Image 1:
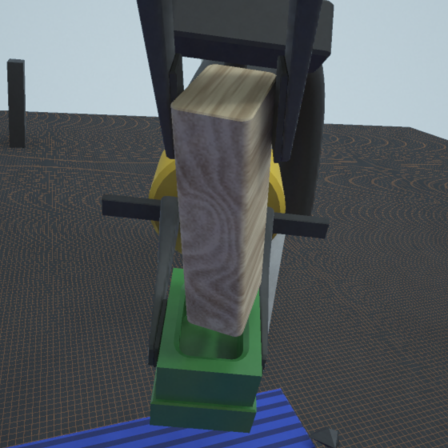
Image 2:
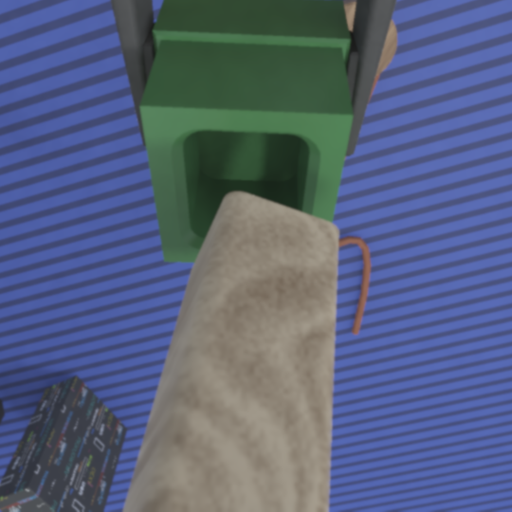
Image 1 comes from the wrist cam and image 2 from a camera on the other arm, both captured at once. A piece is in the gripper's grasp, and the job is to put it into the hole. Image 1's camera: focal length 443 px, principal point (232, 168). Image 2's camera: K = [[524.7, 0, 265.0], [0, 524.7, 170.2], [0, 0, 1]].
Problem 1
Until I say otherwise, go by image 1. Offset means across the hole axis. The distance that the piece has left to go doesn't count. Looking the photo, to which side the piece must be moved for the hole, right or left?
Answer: Left
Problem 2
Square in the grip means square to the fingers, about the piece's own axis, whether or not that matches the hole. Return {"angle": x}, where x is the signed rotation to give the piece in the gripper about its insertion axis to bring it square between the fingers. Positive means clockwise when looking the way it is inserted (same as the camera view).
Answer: {"angle": -18}
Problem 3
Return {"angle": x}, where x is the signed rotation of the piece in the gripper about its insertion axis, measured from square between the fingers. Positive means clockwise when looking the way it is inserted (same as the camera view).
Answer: {"angle": 18}
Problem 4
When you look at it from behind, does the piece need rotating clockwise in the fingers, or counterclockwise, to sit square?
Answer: counterclockwise
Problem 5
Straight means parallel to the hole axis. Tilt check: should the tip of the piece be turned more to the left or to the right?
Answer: left
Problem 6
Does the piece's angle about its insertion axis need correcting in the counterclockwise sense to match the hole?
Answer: Yes.
